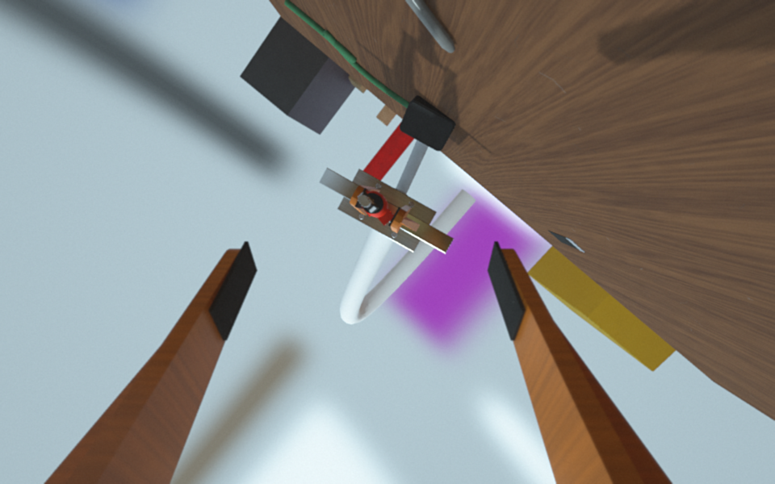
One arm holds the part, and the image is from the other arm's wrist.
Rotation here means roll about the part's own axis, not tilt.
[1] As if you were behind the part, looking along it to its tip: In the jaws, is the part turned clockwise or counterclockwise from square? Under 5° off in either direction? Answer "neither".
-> counterclockwise
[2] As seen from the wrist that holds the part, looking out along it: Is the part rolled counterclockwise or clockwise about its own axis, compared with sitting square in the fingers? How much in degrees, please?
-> counterclockwise, 21.2°
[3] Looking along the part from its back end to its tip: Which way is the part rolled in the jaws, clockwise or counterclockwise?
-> counterclockwise
